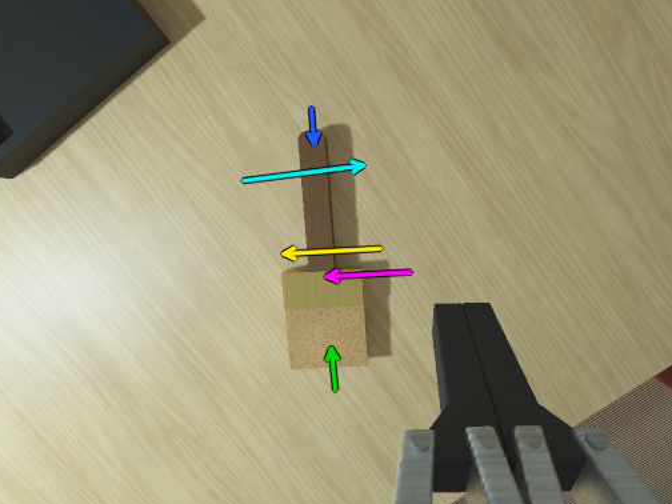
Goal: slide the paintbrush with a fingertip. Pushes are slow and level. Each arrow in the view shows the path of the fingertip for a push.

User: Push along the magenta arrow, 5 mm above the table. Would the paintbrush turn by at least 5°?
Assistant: No
